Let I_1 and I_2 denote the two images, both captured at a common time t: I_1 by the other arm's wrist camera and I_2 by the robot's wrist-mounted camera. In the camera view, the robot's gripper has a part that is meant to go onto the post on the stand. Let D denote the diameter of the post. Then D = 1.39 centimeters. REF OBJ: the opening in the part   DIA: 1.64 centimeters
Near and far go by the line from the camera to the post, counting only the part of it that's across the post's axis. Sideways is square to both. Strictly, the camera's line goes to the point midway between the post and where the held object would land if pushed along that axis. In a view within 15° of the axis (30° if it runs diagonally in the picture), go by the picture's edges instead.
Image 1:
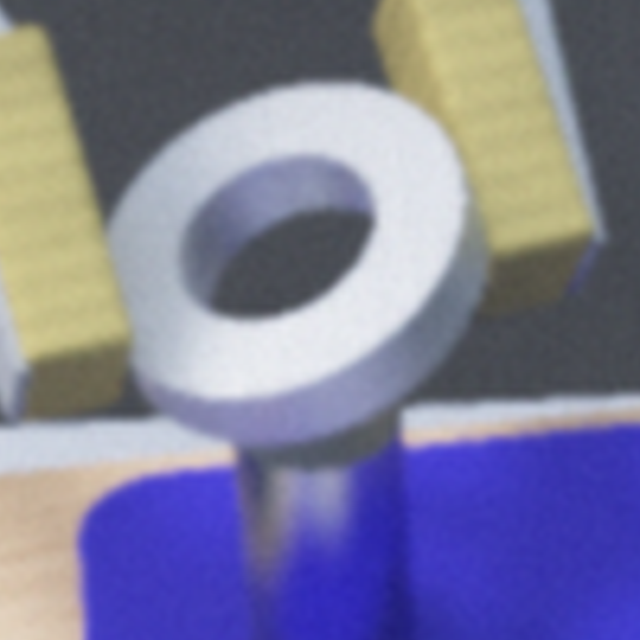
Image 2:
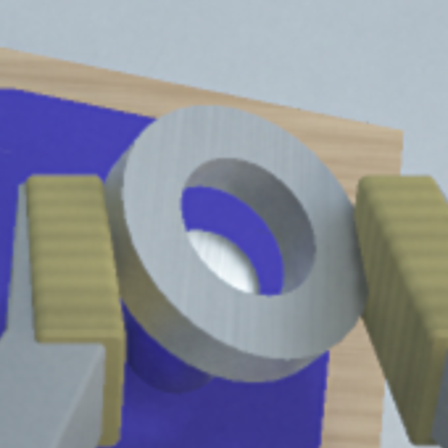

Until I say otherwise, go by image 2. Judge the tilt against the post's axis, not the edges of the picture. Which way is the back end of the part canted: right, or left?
It's canted right.

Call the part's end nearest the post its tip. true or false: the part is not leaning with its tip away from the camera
true

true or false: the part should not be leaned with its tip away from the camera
false
